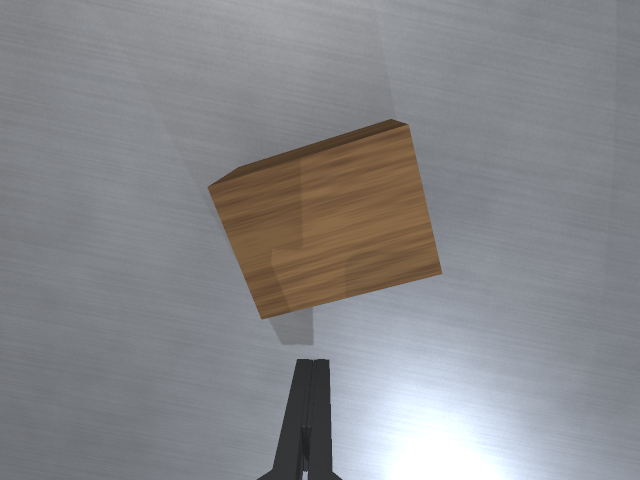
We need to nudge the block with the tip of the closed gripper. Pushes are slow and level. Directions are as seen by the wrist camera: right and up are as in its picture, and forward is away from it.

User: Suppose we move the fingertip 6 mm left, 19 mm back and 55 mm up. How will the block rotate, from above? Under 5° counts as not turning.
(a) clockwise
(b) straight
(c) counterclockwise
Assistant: a
